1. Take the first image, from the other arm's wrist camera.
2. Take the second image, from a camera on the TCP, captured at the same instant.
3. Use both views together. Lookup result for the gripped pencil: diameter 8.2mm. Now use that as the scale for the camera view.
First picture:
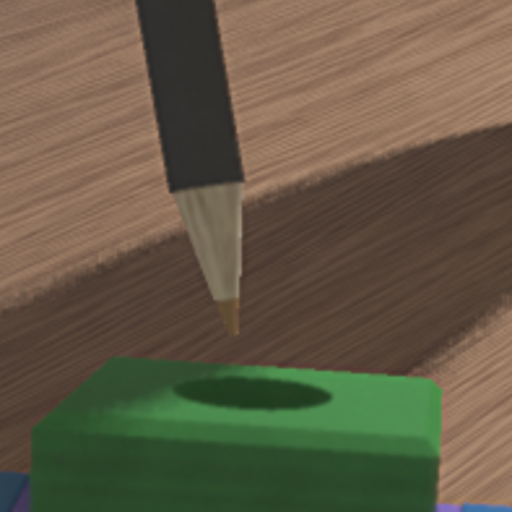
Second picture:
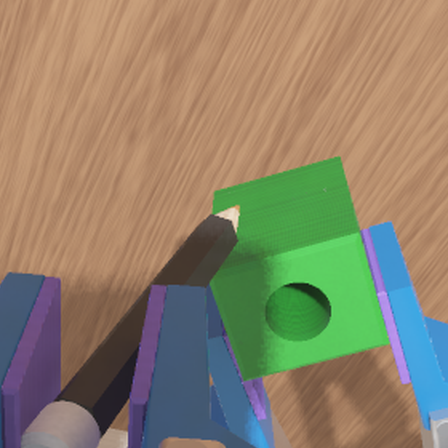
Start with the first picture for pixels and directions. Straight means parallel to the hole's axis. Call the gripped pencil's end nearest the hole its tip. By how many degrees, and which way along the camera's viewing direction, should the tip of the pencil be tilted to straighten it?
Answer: 6.8° away from the camera
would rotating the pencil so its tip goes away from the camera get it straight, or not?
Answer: yes
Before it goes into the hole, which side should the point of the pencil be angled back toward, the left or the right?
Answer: It should be angled back toward the left.
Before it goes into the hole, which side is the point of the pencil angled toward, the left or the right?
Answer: It's angled toward the right.
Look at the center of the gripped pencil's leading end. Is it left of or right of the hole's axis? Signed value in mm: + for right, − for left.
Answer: -2.1
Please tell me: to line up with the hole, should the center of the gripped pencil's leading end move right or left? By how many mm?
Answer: 2.1 mm right
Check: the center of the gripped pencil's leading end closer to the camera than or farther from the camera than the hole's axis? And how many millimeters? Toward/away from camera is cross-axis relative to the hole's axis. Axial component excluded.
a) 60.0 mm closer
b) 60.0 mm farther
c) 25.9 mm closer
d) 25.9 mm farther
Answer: d
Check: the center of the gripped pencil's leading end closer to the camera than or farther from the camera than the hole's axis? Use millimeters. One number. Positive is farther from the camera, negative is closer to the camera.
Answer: 25.9
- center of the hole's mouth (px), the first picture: (253, 392)
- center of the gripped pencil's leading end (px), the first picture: (233, 335)
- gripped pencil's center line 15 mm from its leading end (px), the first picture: (207, 185)
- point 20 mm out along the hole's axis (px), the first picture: (264, 155)
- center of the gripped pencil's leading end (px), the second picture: (237, 207)
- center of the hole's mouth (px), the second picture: (298, 312)
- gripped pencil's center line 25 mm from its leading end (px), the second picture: (200, 255)
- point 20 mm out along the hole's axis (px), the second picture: (302, 361)
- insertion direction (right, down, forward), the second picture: [0.01, -0.41, 0.91]
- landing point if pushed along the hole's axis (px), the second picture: (237, 206)
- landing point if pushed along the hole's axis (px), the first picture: (233, 337)
